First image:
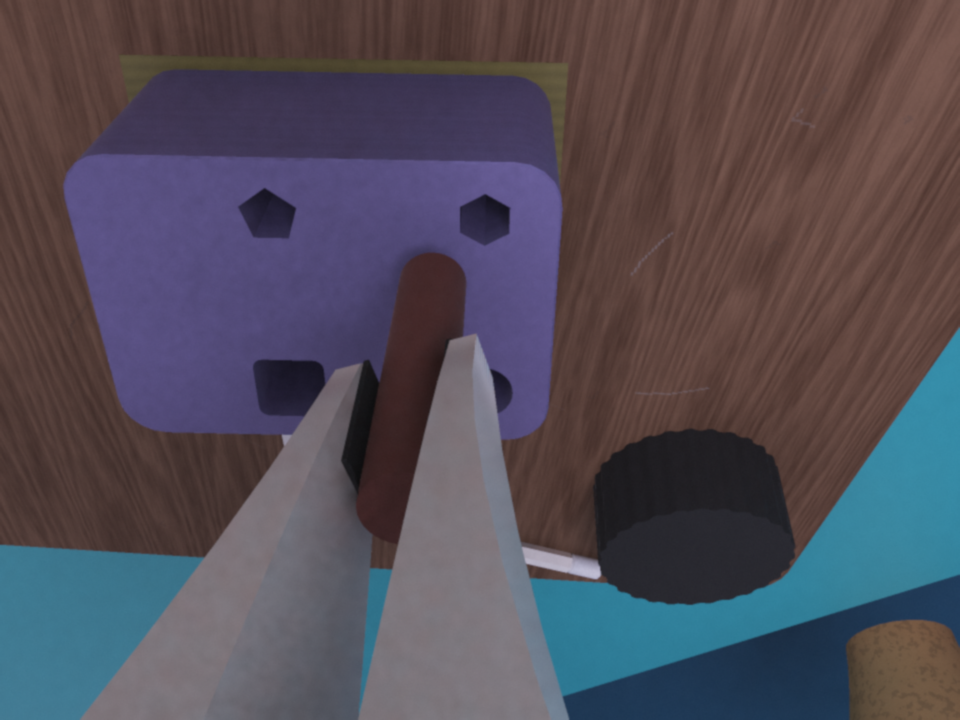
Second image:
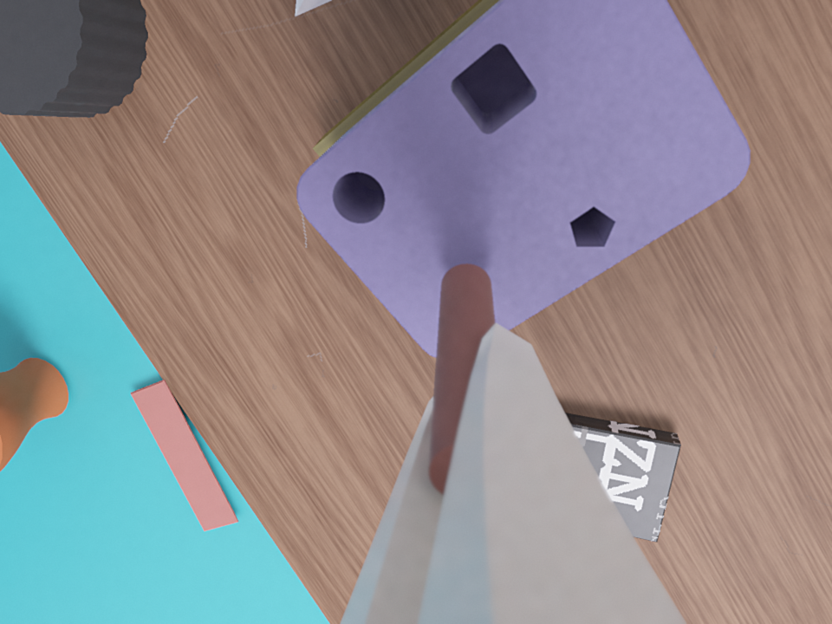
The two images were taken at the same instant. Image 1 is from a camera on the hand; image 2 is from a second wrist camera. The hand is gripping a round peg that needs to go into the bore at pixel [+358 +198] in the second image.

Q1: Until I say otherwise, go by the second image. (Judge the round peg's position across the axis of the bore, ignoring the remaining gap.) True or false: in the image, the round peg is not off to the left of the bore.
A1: True

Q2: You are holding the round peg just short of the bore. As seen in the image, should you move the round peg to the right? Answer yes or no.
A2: No

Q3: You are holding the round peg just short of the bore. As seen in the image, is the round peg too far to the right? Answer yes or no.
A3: Yes

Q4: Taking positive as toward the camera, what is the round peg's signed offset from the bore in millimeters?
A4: -10 mm

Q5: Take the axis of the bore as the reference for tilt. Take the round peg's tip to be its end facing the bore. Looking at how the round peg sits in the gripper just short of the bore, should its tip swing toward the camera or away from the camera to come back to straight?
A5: Its tip should swing 1.7° away from the camera.

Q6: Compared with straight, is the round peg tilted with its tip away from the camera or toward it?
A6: It's tilted with its tip toward the camera.

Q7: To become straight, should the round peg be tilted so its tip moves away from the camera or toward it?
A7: It should be tilted so its tip moves away from the camera.

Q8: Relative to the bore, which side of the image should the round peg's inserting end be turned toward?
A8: Right

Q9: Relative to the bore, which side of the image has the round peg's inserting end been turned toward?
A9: Left

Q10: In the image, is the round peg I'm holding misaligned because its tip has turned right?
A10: No
